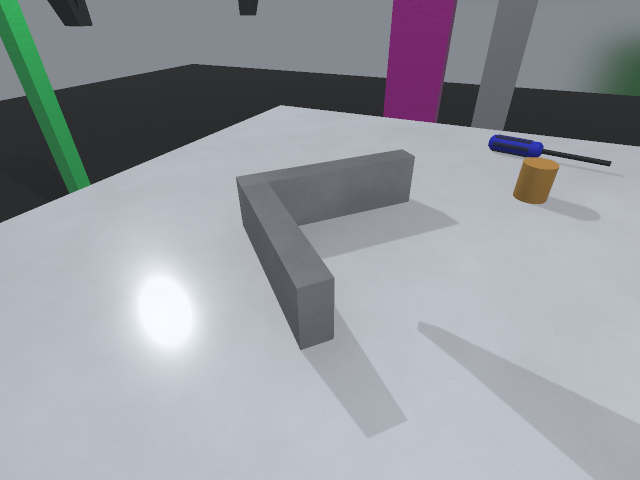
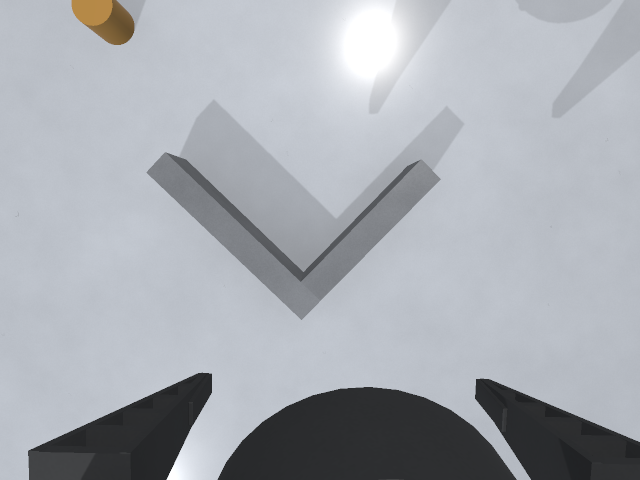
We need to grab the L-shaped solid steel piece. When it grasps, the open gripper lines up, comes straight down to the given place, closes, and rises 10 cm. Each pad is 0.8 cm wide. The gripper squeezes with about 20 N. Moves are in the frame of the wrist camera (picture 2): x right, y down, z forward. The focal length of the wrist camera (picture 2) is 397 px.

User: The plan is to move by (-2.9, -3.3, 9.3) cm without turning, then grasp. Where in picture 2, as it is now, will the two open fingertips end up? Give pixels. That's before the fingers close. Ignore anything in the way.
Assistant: (205, 272) and (366, 275)

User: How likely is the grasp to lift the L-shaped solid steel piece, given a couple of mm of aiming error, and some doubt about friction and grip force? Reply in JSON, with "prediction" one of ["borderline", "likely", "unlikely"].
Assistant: {"prediction": "unlikely"}
